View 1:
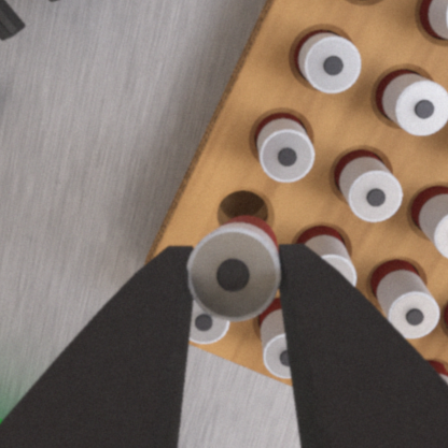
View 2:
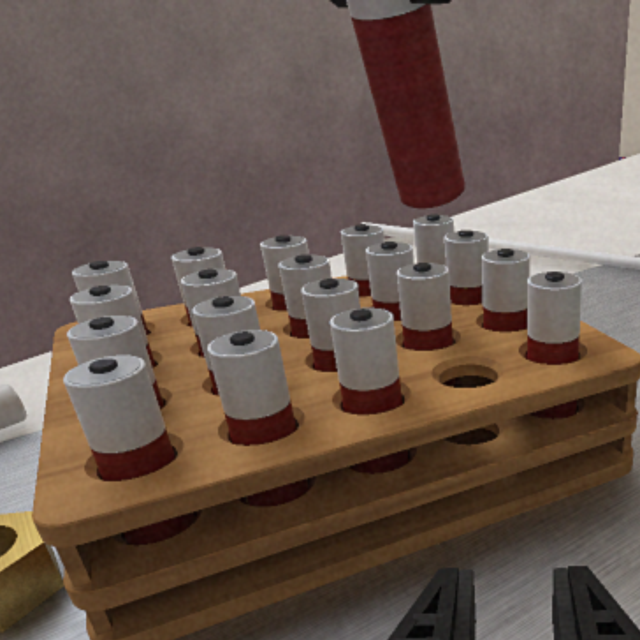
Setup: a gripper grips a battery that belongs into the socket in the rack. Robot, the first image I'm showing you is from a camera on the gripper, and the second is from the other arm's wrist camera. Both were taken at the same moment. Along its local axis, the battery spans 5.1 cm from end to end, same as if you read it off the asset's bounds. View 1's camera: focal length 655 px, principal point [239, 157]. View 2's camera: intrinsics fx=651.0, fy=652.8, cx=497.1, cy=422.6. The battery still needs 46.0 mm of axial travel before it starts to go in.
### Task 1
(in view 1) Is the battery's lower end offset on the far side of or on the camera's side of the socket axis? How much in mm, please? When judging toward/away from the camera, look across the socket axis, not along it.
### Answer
camera's side, 8.9 mm
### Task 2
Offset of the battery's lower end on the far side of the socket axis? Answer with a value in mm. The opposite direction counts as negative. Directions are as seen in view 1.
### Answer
-8.9
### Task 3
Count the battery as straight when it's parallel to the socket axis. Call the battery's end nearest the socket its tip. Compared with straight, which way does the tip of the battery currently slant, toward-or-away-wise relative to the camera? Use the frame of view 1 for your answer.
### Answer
Away from the camera
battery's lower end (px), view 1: [246, 246]
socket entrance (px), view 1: [242, 216]
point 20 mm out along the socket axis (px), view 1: [244, 241]
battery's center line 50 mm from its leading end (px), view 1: [233, 274]
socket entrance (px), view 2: [468, 371]
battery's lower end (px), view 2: [432, 192]
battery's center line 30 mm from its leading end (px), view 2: [397, 38]
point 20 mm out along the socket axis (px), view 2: [464, 297]
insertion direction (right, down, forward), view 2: [0.02, 0.86, 0.51]
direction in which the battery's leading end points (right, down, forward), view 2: [0.14, 0.68, 0.72]
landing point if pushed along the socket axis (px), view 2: [445, 384]
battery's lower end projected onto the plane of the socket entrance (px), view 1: [242, 188]
